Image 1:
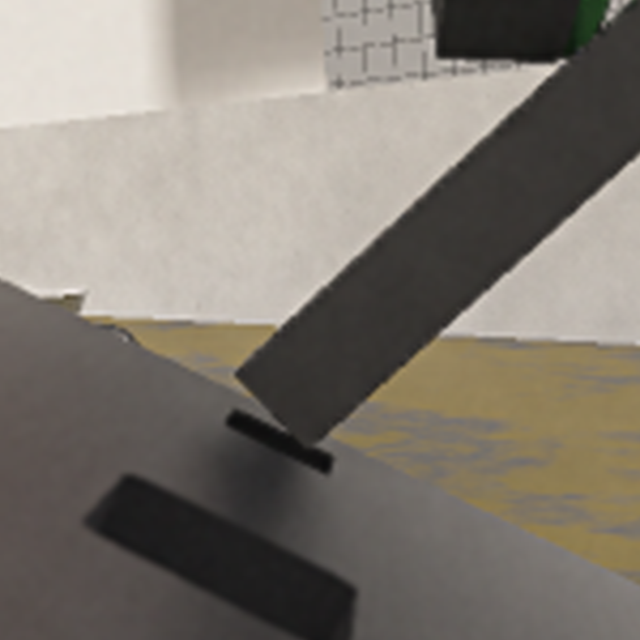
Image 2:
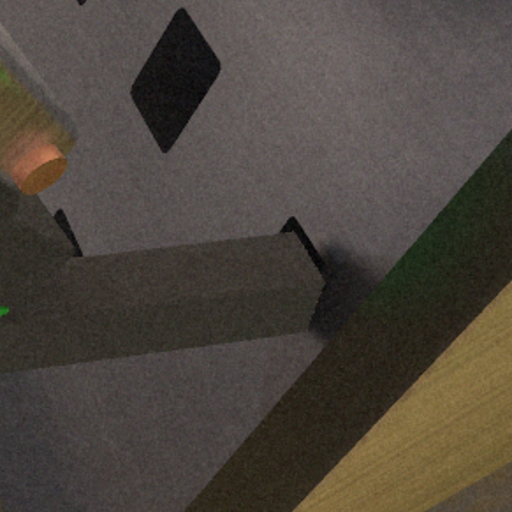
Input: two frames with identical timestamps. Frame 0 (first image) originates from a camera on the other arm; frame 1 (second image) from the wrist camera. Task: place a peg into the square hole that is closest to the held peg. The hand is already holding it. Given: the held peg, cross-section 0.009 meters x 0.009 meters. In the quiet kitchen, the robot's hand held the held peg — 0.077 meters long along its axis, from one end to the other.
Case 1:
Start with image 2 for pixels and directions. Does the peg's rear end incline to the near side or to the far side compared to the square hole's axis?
Far side

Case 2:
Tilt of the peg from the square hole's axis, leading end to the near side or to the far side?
Near side

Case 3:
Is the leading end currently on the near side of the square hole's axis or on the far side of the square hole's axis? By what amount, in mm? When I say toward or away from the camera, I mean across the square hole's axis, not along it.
Near side, 5 mm

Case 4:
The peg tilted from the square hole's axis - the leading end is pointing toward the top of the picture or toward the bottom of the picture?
Up

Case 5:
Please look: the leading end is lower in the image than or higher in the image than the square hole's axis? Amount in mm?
Lower, 2 mm

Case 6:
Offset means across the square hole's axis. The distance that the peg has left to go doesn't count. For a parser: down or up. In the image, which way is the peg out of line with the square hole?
down

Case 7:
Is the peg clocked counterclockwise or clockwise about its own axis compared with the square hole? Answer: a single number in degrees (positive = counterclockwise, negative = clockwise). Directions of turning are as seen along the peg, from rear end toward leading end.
0.0
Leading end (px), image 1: (275, 404)
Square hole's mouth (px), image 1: (280, 440)
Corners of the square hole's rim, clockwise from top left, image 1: (234, 406), (335, 455), (330, 477), (221, 424)
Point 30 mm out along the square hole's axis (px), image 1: (438, 111)
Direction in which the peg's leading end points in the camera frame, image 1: [-0.67, 0.69, 0.27]
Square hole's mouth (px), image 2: (287, 267)
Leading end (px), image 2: (300, 282)
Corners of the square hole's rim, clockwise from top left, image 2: (292, 213), (327, 266), (282, 321), (251, 268)
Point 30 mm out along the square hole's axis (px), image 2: (82, 231)
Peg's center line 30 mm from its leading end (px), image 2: (58, 313)
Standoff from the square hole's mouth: 2 mm
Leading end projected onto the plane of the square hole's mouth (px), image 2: (311, 283)
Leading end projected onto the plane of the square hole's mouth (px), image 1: (266, 422)

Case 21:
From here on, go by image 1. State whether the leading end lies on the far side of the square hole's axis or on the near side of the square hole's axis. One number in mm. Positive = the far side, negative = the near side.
5

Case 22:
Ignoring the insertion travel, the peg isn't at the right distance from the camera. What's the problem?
It's too far from the camera.
